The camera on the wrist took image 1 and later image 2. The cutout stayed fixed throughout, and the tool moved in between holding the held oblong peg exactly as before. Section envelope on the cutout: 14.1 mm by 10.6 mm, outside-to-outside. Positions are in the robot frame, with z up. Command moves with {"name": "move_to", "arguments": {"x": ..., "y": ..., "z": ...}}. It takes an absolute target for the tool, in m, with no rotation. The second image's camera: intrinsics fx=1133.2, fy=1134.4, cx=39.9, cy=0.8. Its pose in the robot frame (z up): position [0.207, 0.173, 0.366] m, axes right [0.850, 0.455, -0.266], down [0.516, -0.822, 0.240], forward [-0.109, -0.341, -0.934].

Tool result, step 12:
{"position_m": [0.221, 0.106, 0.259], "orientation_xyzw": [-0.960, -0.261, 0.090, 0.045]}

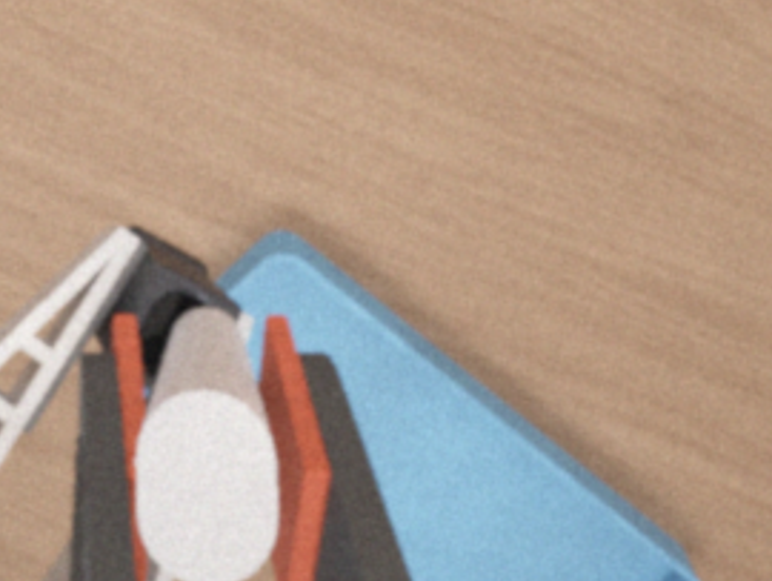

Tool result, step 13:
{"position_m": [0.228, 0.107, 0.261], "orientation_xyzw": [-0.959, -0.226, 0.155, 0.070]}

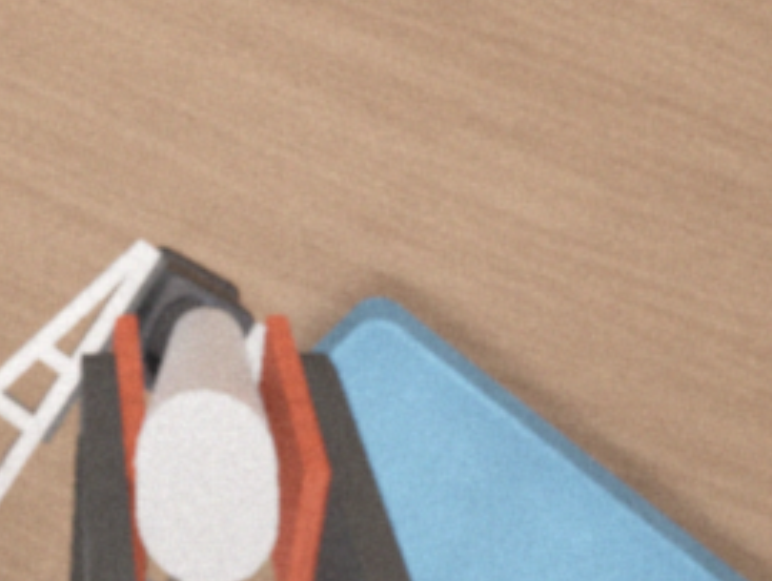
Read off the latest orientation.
[-0.959, -0.226, 0.155, 0.070]
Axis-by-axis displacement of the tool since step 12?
[0.007, 0.001, 0.002]
